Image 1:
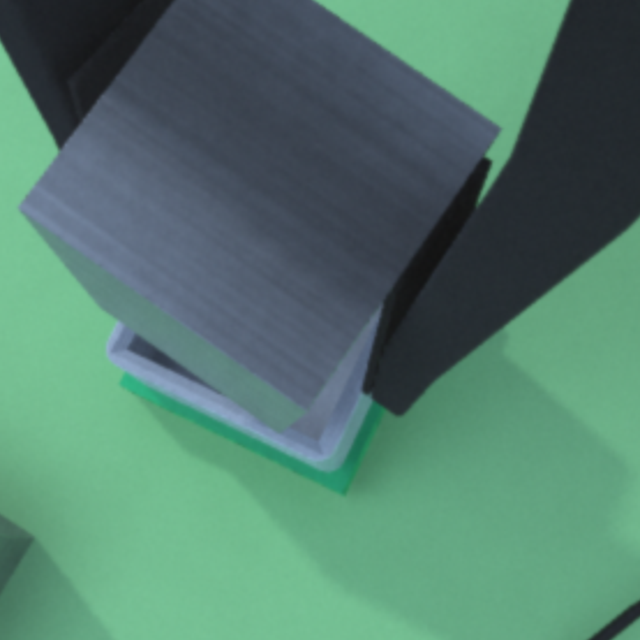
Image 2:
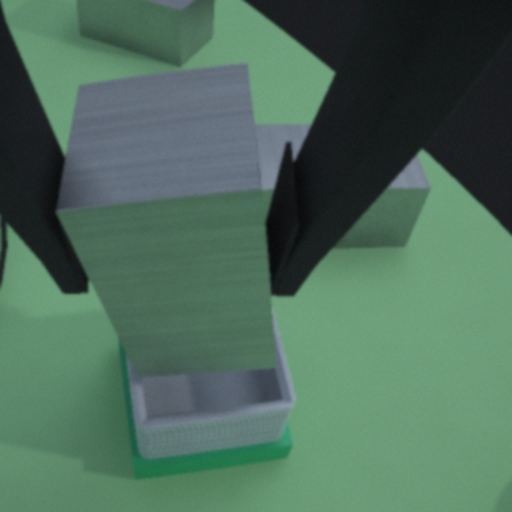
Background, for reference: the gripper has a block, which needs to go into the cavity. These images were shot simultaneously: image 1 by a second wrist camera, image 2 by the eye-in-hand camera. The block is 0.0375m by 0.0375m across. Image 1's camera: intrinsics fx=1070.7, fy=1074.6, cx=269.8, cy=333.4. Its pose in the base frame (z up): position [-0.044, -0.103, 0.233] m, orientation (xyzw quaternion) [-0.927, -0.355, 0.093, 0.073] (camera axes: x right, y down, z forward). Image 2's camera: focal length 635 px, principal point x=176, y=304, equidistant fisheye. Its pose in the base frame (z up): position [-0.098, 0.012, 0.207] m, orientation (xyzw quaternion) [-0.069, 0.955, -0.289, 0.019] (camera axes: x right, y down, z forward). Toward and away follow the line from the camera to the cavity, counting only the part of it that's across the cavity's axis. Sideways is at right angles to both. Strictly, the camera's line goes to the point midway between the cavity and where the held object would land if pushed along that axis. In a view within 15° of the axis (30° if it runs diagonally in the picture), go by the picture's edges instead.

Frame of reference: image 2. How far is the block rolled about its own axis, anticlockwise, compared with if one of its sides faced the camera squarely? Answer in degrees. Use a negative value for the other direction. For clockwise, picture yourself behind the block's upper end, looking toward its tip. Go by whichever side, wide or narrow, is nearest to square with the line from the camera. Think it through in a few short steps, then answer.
Across its tip, its midline runs from x=141, y=319 to x=271, y=308
Square to the camera, that would run from x=142, y=329 to x=269, y=297
So it's rolled about 11° clockwise
Answer: -11

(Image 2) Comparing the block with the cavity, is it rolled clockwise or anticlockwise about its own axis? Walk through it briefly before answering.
Across its tip, its midline runs from x=141, y=319 to x=271, y=308
Matched to the cavity, that would run from x=141, y=327 to x=270, y=299
So it's rolled about 9° clockwise
Answer: Clockwise

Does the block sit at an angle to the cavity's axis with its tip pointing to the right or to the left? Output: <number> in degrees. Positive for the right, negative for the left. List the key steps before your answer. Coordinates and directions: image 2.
Tip at x=205, y=313
50 mm back along its center line: x=176, y=196
If it were straight, that would be at x=215, y=191
The difference has a component of 38.3 px to the left
At about 4.53 px/mm, that's 38.3 / 4.53 = 8.5 mm
Its upper end leans asin(8.5 / 50) = 10° that way, so its tip points to the right
Answer: 10

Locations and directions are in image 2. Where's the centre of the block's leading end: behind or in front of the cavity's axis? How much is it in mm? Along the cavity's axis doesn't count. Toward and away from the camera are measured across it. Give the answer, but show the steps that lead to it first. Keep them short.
Image 2: tip at x=205, y=313, cavity at x=204, y=346
Image 1: tip at x=252, y=281, cavity at x=267, y=295
Let g be the gap along the axis, d the offset away from image 2's camera, and s the offset to the right in image 2
s ≈ -0.5 mm
In image 2 it looks 9.3 mm out along the axis: 0.5 g + 0.87 d = 9.3
In image 1 it looks -1.2 mm across the axis (right is positive): -0.92 d - 0.39 s = -1.2
Solving: g = 16.0 mm, d = 1.5 mm
Answer: 1.5 mm behind

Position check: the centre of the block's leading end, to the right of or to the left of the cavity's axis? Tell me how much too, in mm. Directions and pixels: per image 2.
0.5 mm left

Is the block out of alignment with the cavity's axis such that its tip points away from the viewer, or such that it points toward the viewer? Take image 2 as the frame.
Away

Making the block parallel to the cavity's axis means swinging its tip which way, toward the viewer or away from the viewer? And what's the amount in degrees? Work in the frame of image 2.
2° toward
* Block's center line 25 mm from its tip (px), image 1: x=254, y=252
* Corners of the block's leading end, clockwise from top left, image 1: x=226, y=134, x=402, y=256, x=279, y=434, x=99, y=307
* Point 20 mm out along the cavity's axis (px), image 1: x=252, y=267
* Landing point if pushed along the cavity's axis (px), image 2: x=203, y=342
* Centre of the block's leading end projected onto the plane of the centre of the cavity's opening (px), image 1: x=264, y=303

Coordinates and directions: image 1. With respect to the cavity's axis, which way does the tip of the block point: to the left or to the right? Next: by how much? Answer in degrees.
6° left

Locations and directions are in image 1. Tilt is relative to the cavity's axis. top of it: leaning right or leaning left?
right
